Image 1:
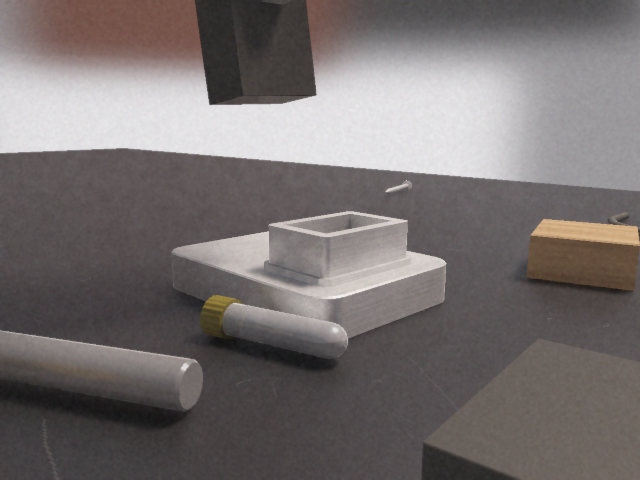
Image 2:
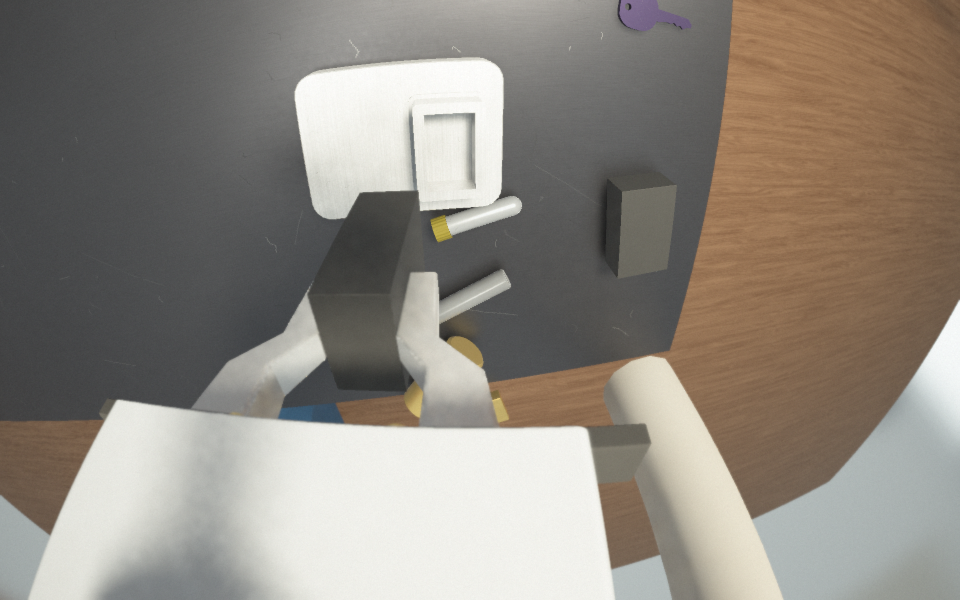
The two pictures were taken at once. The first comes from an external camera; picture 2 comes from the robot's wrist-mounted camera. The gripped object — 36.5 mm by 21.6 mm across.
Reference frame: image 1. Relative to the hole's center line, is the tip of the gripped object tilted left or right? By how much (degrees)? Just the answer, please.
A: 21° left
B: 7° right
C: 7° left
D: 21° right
B

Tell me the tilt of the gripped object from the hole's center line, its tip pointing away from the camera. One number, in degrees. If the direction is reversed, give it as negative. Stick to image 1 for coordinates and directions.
-5

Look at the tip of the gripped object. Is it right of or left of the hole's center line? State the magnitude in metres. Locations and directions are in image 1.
left, 0.0295 m

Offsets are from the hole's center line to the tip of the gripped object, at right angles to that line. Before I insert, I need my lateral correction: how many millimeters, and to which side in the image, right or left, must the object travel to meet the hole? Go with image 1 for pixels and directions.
29.5 mm, right

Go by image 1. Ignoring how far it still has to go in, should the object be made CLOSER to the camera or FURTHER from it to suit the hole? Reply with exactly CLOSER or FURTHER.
CLOSER

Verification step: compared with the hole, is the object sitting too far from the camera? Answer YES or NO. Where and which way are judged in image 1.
YES

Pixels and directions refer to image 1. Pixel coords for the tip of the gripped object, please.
[264, 100]

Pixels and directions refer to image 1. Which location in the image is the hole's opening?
[339, 222]

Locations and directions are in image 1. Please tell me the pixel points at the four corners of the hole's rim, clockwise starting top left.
[283, 224], [350, 213], [393, 220], [326, 233]

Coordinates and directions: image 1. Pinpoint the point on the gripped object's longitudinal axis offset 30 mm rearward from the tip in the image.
[254, 20]

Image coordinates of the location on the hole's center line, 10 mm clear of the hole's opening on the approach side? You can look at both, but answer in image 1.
[340, 197]

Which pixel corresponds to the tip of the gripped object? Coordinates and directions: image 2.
[394, 234]

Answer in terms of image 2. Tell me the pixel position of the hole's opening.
[450, 153]

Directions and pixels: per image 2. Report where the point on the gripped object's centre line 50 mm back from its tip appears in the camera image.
[367, 322]

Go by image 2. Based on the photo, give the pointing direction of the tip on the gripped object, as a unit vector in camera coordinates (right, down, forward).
[0.00, -0.63, 0.77]

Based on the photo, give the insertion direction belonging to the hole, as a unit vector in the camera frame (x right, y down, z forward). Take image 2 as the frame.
[-0.15, -0.60, 0.78]

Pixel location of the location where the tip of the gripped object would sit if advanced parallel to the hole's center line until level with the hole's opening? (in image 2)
[396, 188]

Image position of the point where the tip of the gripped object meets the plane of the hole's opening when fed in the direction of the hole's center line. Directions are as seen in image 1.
[265, 218]
